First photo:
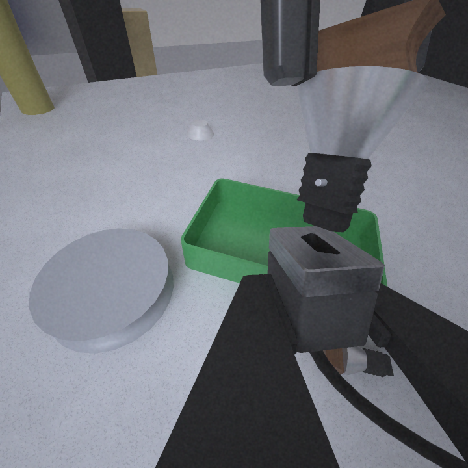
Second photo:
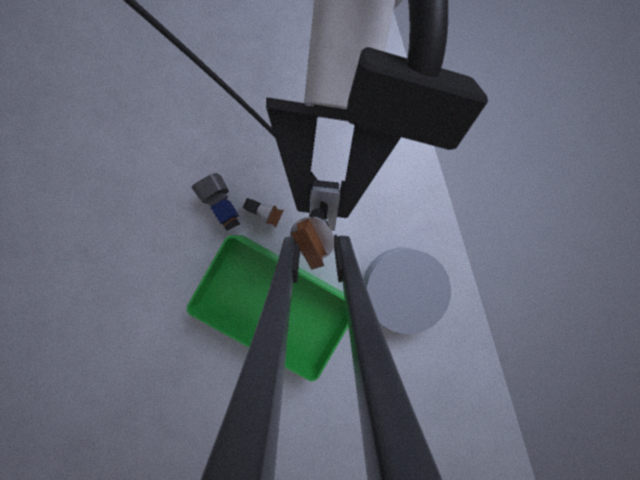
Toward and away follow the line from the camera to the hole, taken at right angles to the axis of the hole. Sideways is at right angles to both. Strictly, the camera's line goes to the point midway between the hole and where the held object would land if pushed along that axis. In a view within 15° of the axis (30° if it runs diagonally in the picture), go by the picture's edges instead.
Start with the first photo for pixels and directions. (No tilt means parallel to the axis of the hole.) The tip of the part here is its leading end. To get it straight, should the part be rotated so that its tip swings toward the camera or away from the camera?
Away from the camera
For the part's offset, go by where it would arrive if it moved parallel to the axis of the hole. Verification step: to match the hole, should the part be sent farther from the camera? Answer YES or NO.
NO
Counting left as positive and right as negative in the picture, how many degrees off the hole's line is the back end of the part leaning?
-6°
